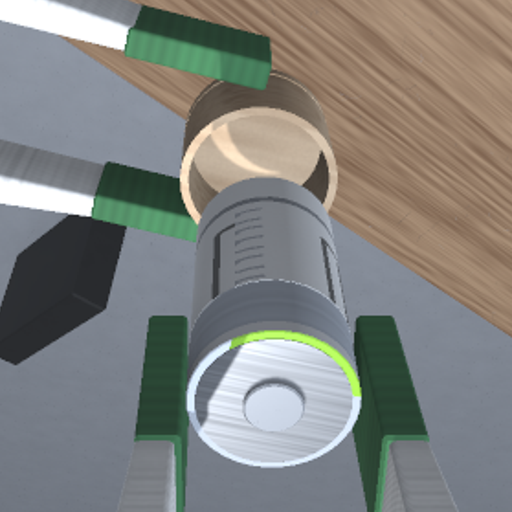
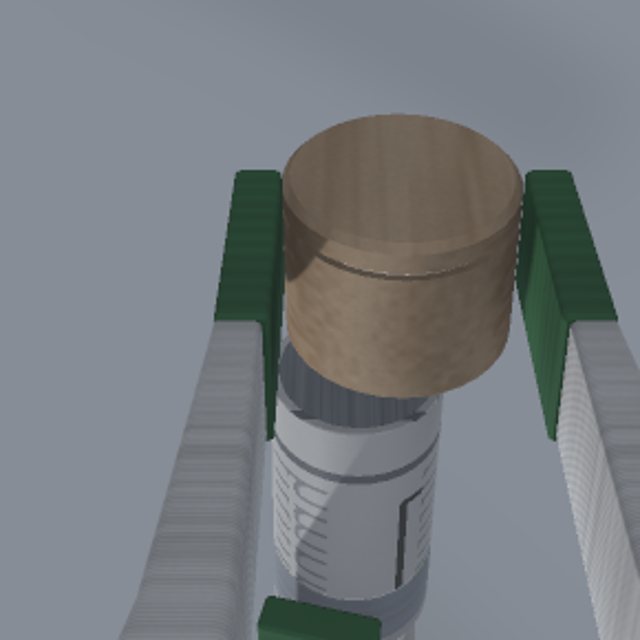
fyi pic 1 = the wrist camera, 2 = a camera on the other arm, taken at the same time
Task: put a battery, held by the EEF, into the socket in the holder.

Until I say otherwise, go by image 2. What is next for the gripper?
Move the battery 0.0056 m right and 0.0020 m closer to the camera. Then push it straight in.
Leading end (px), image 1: (264,236)
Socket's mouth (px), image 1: (258,181)
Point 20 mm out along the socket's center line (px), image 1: (262,228)
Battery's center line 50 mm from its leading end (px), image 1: (273,403)
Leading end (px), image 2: (357,367)
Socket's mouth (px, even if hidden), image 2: (397,315)
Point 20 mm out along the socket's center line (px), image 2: (394,416)
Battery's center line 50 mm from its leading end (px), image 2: (350,583)
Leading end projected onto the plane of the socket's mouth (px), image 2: (358,305)
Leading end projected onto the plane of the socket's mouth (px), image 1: (262,207)
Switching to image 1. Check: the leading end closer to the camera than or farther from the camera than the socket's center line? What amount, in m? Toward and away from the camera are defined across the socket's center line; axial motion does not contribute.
Farther, 0.0060 m
